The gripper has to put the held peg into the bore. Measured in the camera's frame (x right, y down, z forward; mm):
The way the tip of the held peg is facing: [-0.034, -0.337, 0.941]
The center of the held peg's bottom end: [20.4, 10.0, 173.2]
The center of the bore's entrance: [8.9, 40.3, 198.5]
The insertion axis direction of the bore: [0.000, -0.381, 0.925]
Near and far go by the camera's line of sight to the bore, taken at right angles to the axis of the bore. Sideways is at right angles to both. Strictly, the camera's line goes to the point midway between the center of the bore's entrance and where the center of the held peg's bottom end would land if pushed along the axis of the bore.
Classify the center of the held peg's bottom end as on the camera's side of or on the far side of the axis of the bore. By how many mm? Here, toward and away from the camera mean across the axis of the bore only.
35.4 mm to the camera's side
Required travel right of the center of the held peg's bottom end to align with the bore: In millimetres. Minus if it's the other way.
-17.1
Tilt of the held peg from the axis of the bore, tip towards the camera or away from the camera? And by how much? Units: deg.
2.4 deg away
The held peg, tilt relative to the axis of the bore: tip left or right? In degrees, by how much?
2.3 deg left
